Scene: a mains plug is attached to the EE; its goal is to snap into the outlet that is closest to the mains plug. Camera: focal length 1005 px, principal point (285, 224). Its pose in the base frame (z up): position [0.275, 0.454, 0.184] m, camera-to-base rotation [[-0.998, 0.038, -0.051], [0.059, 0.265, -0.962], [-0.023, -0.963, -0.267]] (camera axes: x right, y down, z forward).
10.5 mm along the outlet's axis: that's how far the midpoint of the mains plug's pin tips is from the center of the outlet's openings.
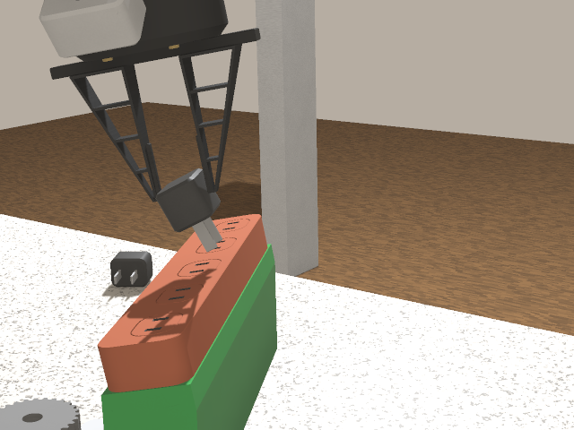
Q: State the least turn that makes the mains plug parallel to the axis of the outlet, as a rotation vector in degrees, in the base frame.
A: [-3, -17, 0]

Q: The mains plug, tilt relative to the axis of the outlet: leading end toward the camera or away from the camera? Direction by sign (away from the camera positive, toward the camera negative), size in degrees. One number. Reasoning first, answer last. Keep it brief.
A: If it were straight, the mains plug would be seen about 76° from end-on
It's seen about 80° from end-on
Its rear end leans 80 - 76 = 4° away from the camera, so its leading end points toward the camera
Answer: -4

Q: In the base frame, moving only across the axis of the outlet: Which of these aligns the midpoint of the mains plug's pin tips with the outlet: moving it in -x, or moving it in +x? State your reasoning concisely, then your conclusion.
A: Move right ≈ -10.5 mm, along [-0.98, -0.08, 0.17]
Move away from the camera ≈ 3.0 mm, along [0.07, -1.00, -0.05]
x: -10.5 × -0.98 + 3.0 × 0.07 = 10.5 mm
Answer: +x

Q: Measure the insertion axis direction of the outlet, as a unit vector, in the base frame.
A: [-0.17, 0.04, -0.99]

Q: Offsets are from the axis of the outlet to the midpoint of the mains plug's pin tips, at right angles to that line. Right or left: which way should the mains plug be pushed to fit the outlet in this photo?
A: It should be pushed to the left.

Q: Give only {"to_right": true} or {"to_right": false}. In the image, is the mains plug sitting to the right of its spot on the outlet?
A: {"to_right": true}

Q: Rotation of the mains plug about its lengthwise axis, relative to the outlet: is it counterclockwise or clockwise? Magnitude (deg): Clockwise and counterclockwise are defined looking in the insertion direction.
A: 0°
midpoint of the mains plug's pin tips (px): (215, 245)
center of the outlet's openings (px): (199, 267)
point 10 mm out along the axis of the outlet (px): (195, 249)
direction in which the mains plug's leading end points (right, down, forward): [0.48, 0.86, 0.19]
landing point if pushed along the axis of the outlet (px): (219, 264)
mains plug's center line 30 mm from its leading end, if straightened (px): (202, 191)
